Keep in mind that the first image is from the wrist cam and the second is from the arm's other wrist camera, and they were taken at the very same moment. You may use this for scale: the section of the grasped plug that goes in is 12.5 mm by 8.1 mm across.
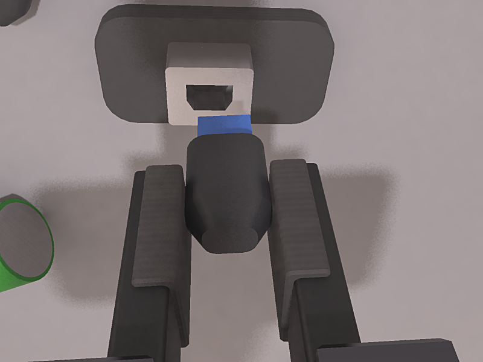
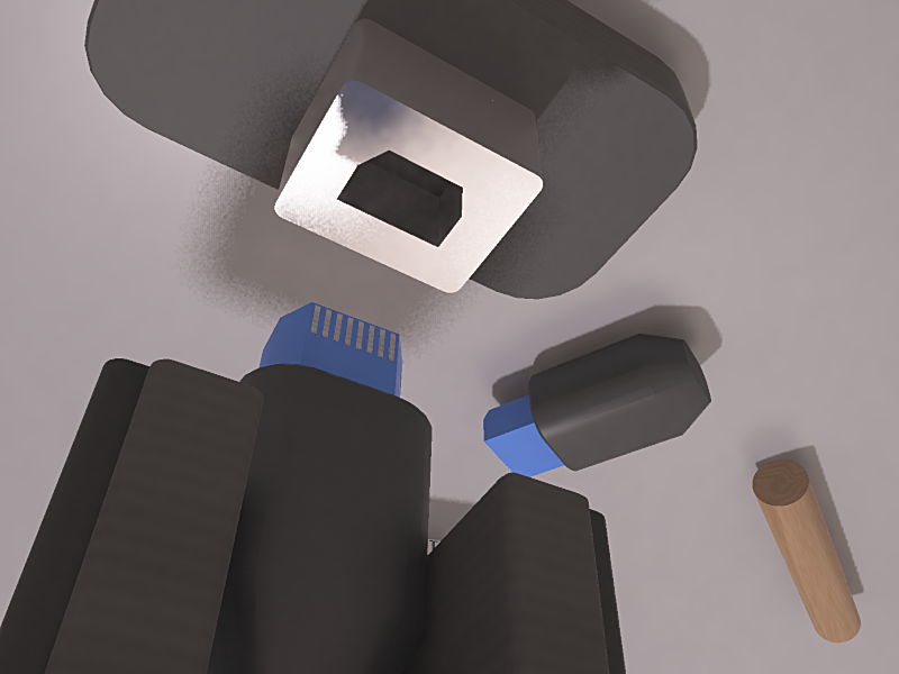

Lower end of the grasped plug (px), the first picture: (224, 128)
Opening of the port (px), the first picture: (209, 98)
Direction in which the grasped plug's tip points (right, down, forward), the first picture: [-0.06, -0.70, 0.72]
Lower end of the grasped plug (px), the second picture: (339, 343)
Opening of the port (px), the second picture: (407, 197)
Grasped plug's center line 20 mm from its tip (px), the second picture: (314, 522)
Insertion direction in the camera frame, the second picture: [0.01, -0.70, 0.71]
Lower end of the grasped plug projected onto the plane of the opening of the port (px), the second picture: (357, 215)
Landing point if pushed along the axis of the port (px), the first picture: (222, 82)

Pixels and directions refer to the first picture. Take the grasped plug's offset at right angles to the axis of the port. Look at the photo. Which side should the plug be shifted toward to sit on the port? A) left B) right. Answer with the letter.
A

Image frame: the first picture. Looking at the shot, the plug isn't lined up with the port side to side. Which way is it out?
Right

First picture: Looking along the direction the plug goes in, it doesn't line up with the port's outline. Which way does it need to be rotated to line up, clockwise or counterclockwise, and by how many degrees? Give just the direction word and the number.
clockwise 3.7

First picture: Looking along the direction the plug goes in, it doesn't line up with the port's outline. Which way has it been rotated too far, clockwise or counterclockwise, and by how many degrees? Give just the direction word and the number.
counterclockwise 3.7

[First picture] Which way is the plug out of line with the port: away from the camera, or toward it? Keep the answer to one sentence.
It is out of line toward the camera.

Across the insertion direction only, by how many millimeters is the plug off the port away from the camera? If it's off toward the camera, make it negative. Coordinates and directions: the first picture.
-5.0 mm

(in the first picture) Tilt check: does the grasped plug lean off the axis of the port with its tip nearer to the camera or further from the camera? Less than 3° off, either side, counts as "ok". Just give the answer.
ok

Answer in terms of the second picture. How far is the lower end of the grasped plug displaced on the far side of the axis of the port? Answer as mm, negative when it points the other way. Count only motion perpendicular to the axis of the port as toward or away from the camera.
3.3
